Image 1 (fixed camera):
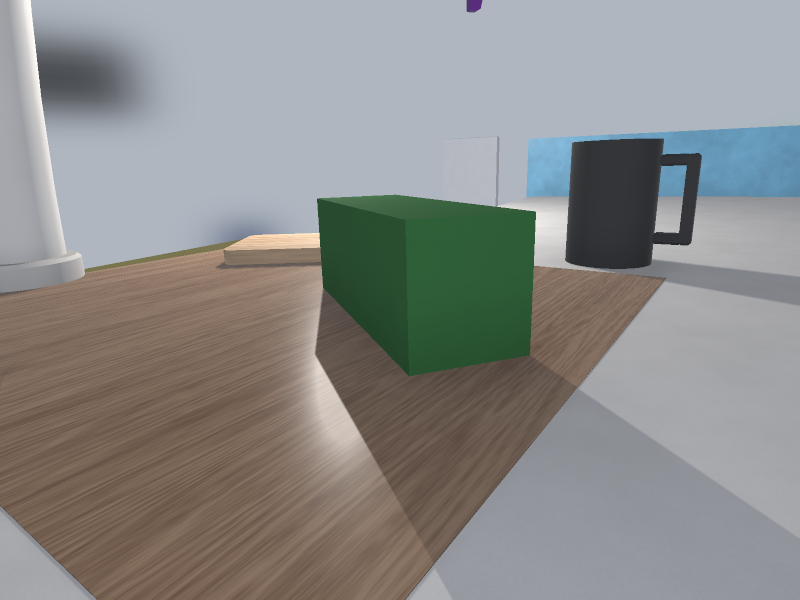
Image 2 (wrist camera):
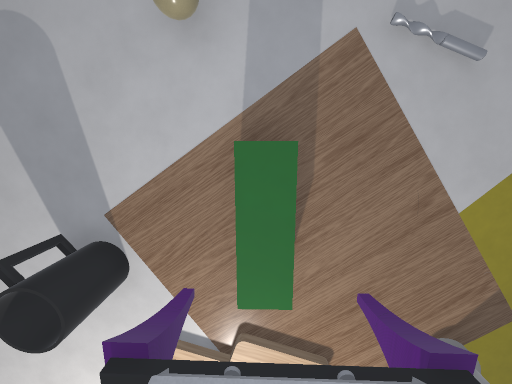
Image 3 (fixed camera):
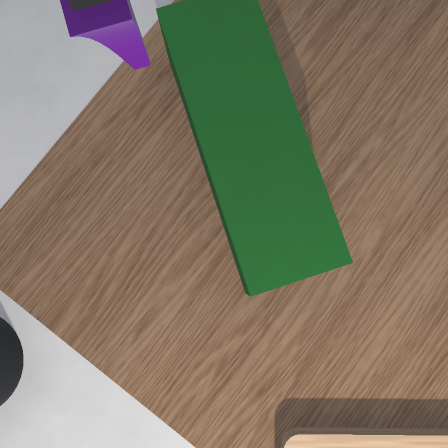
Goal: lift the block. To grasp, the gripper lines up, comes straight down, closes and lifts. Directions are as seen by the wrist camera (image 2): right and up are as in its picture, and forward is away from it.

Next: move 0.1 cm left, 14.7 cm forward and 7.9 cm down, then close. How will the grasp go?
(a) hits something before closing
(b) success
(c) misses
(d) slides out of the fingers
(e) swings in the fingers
c

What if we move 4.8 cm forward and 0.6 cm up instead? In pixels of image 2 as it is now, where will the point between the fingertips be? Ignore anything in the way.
[269, 257]

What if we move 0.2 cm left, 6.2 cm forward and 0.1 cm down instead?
[266, 260]
